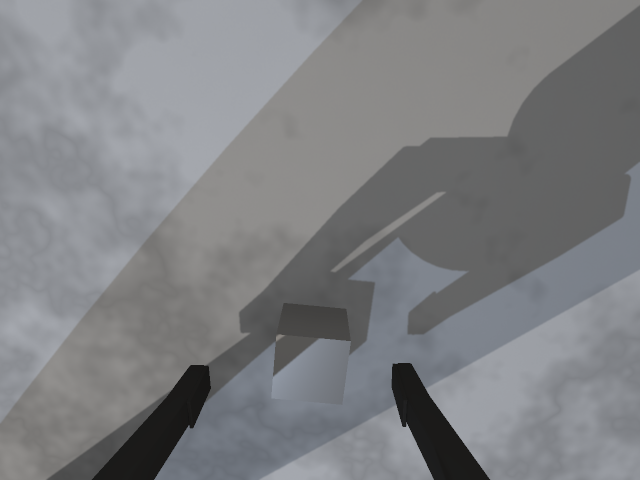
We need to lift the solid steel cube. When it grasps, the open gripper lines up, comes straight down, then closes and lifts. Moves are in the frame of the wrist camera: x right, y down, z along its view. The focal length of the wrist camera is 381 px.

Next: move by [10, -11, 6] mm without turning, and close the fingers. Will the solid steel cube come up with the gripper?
Yes

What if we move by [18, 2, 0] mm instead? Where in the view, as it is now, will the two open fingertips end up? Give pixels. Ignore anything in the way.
[254, 382] and [436, 380]
